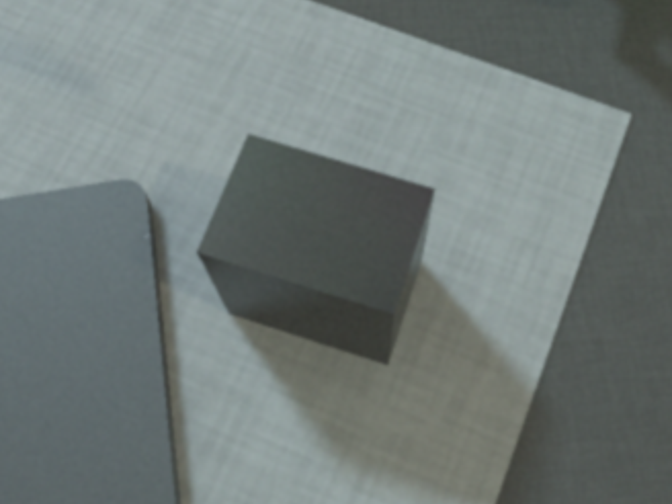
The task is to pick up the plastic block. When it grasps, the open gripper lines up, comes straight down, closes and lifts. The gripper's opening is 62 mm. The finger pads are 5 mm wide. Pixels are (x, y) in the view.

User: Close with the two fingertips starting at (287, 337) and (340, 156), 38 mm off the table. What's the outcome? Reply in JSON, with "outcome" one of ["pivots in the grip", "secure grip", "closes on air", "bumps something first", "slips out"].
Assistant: {"outcome": "secure grip"}
